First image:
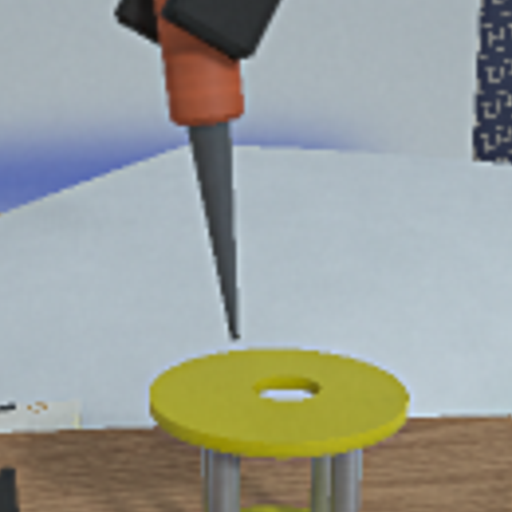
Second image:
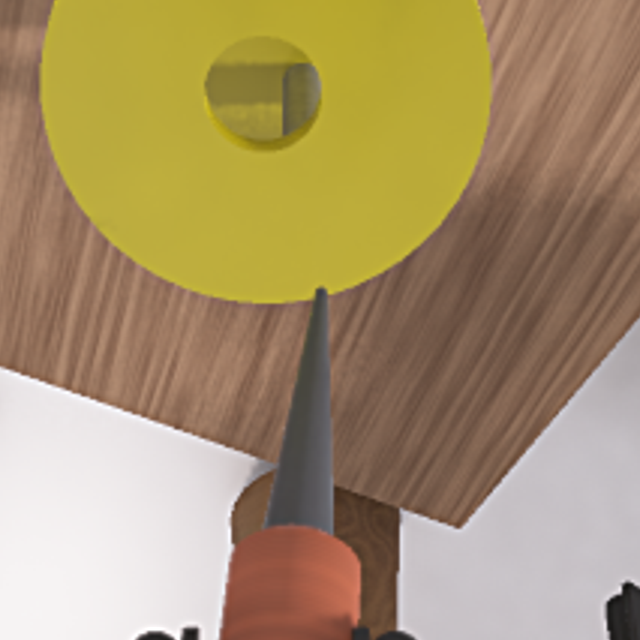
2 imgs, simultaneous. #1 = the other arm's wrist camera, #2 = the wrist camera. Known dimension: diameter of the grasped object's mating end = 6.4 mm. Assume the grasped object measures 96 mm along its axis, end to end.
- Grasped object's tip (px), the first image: (235, 339)
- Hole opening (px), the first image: (286, 387)
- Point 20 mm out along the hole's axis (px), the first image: (289, 270)
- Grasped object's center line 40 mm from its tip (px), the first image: (202, 73)
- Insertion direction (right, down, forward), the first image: [-0.01, 0.90, 0.43]
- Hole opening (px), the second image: (262, 96)
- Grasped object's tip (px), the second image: (321, 292)
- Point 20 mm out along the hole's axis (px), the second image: (261, 212)
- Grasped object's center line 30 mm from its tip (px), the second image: (298, 531)
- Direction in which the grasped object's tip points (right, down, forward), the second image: [0.09, -0.82, 0.56]
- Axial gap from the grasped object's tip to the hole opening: 12.2 mm
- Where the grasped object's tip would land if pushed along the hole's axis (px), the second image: (318, 222)
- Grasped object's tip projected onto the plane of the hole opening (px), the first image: (235, 414)
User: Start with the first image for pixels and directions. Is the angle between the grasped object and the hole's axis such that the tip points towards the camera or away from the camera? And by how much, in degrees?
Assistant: Towards, 1°
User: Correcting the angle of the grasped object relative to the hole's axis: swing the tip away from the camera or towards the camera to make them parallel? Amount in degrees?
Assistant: Away, 1°
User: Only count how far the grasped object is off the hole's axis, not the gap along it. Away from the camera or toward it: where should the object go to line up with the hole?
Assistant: Away from it
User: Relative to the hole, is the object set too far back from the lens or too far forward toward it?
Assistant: Too far forward toward the lens, 11.9 mm.
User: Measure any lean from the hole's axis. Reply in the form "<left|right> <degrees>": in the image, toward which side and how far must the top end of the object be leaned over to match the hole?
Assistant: right 7
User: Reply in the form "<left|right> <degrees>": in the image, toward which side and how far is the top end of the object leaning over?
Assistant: left 7
